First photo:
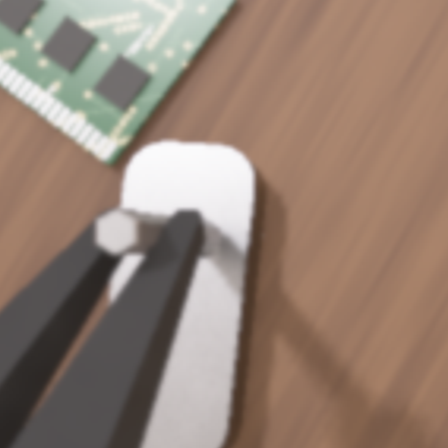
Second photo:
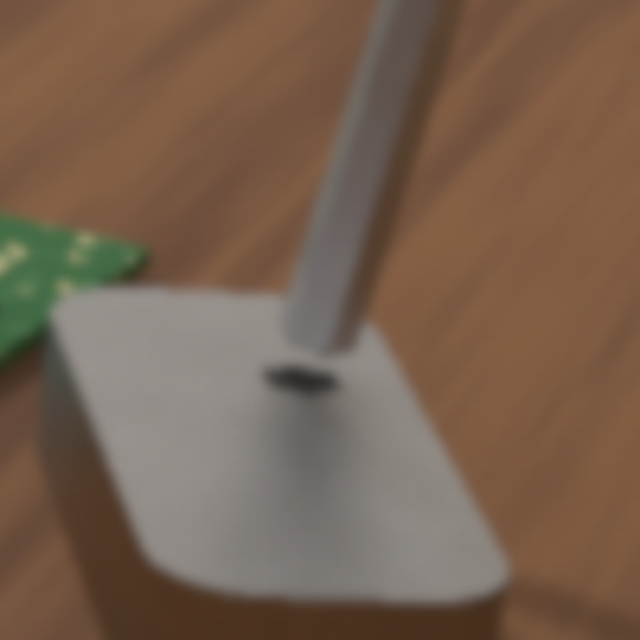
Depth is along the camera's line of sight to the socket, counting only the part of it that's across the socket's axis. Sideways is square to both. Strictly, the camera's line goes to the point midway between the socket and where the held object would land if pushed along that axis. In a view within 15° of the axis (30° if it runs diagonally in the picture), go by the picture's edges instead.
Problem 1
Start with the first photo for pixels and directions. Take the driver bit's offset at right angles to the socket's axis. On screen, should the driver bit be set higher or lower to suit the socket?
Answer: lower
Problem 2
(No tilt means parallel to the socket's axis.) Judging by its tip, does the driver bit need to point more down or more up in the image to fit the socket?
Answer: down
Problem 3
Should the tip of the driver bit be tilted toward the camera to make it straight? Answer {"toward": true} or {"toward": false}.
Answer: {"toward": true}
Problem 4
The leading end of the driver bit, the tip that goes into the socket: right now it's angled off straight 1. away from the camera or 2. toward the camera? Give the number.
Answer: 1
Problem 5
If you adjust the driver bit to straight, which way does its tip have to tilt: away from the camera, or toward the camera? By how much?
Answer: Toward the camera, 9 degrees
